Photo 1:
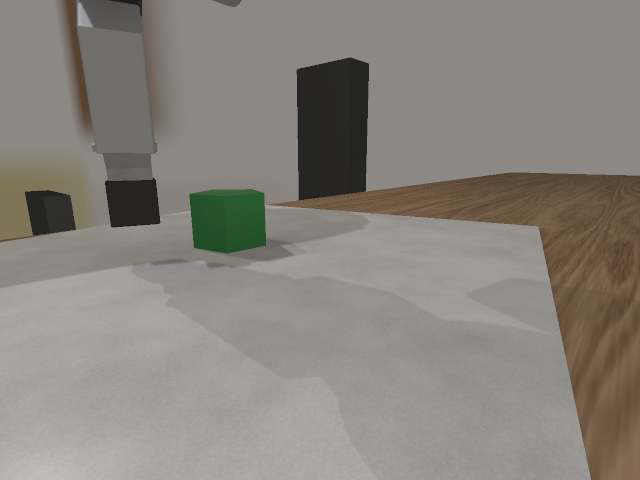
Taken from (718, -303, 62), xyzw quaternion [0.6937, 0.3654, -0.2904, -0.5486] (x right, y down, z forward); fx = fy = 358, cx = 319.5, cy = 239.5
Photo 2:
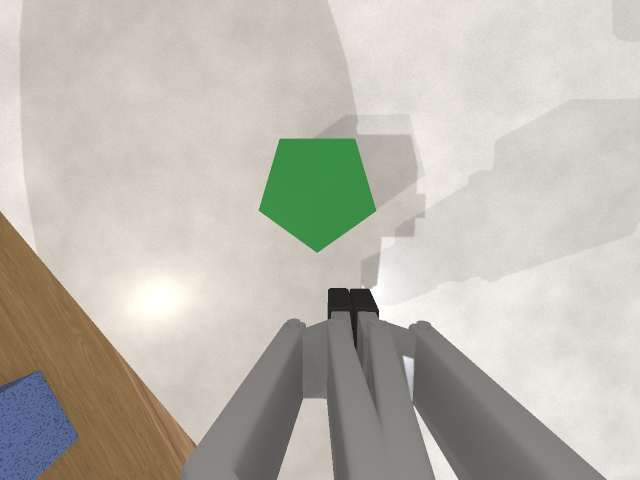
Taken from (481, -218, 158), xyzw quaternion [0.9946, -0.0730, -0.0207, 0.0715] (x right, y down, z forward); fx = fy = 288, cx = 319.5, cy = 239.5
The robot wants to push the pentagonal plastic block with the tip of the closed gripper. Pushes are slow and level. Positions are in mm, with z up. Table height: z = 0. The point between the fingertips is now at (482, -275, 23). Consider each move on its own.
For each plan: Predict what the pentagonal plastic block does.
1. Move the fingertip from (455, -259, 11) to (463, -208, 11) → It slides, and turns clockwise by about 30° (seen from above).
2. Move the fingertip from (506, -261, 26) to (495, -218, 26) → It slides, and turns counterclockwise by about 40° (seen from above).
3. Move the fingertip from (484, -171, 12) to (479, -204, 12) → It slides along with almost no turn.
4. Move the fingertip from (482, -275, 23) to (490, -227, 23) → It slides, and turns counterclockwise by about 20° (seen from above).
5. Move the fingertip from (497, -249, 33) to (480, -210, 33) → It slides, and turns counterclockwise by about 30° (seen from above).
